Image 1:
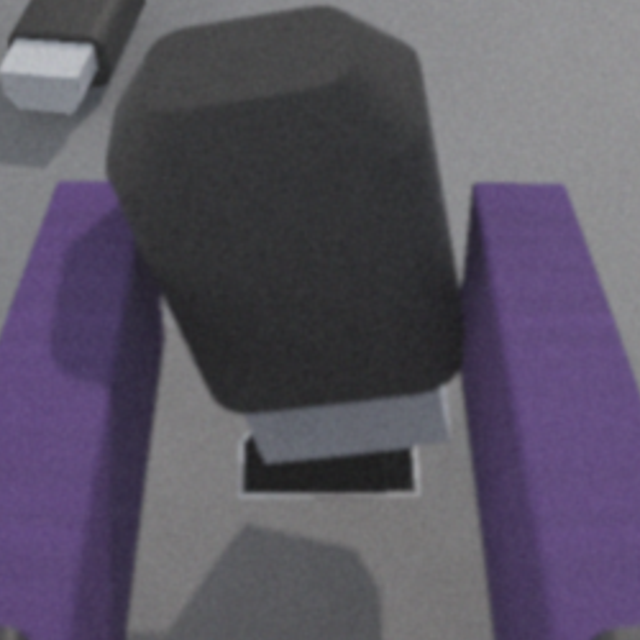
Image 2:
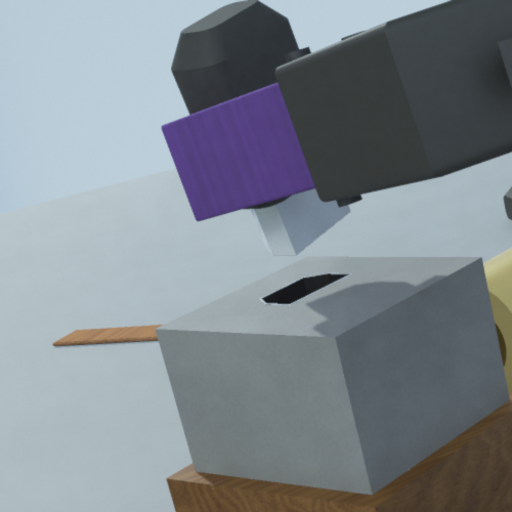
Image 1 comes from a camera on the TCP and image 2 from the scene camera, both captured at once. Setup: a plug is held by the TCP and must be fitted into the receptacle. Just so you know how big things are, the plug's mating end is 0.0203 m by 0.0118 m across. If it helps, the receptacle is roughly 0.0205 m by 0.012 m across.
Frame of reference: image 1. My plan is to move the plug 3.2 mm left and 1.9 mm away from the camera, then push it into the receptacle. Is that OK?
Not yet. Tilt the plug's tail end 11° right, pivoting on its tip. Then make that move, and slide it straight in.
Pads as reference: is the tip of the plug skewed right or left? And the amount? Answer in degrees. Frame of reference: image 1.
right, 12°
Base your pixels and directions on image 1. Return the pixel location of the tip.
[356, 409]
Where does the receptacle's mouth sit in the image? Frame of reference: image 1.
[328, 451]
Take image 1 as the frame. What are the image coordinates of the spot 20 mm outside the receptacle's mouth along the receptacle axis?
[328, 351]
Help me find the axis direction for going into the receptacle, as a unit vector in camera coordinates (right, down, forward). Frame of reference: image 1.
[-0.01, 0.68, 0.73]
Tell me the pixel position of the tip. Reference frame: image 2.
[305, 233]
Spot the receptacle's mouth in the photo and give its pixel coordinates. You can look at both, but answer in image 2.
[301, 288]
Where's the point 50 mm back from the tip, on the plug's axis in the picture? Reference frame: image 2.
[220, 19]
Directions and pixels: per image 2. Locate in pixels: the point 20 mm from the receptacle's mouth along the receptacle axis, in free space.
[280, 202]
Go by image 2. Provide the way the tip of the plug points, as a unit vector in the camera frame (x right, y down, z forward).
[0.29, 0.83, 0.47]
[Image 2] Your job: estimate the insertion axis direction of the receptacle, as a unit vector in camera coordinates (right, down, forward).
[0.18, 0.92, 0.34]
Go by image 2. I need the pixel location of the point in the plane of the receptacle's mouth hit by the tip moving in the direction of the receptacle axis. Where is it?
[317, 284]
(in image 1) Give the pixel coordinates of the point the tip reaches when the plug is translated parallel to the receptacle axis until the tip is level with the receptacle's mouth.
[354, 464]
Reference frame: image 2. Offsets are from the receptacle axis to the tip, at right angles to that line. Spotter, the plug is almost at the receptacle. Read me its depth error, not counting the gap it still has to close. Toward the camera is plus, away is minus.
-0.8 mm
